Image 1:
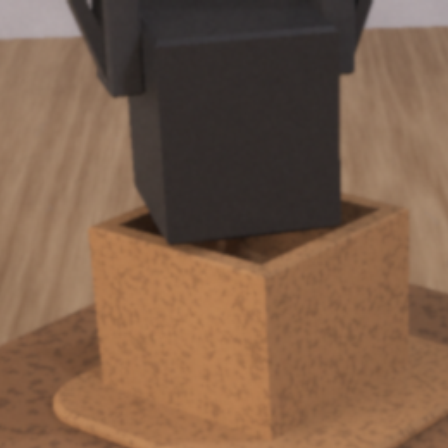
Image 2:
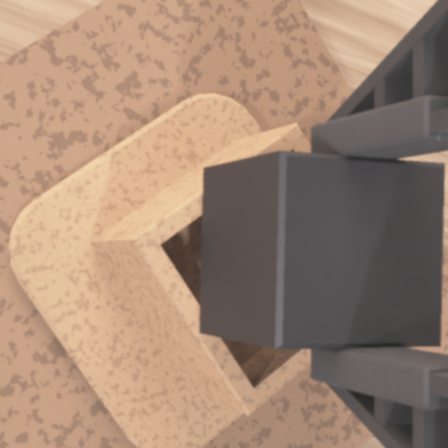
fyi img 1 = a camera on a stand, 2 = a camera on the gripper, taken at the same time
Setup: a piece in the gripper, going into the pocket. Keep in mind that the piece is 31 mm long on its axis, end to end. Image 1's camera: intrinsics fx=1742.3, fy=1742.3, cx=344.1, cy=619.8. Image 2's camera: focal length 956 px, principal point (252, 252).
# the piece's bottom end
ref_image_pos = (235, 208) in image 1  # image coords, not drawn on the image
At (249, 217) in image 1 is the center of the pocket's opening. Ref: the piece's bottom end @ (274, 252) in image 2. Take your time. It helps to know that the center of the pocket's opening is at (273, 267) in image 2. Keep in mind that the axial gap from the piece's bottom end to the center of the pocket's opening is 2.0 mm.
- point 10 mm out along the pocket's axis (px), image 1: (247, 155)
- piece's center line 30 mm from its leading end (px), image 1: (226, 14)
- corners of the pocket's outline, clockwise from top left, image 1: (117, 224), (239, 174), (380, 209), (261, 265)
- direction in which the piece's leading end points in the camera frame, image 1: [0.01, 0.84, 0.55]
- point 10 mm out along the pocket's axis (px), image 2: (300, 267)
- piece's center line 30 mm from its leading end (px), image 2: (364, 252)
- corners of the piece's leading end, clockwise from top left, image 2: (205, 172), (341, 181), (338, 327), (201, 328)
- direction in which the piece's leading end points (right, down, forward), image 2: [-0.41, 0.00, 0.91]
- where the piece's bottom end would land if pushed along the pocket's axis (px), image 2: (269, 252)
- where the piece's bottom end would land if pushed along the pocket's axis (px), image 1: (235, 220)
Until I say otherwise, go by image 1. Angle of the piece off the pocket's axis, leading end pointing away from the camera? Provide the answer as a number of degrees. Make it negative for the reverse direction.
0
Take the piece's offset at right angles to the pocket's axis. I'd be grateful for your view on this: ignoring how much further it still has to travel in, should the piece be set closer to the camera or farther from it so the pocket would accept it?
farther
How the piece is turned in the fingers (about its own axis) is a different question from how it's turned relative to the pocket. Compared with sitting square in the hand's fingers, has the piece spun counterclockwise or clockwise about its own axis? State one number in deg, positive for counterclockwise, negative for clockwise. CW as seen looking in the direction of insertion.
-1
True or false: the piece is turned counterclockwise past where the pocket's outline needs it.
False
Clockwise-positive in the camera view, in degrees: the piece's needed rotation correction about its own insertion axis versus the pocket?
-36°
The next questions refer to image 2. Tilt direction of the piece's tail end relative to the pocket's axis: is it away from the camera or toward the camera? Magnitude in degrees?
toward, 1°
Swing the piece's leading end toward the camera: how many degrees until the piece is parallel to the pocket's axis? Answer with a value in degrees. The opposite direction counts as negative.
1
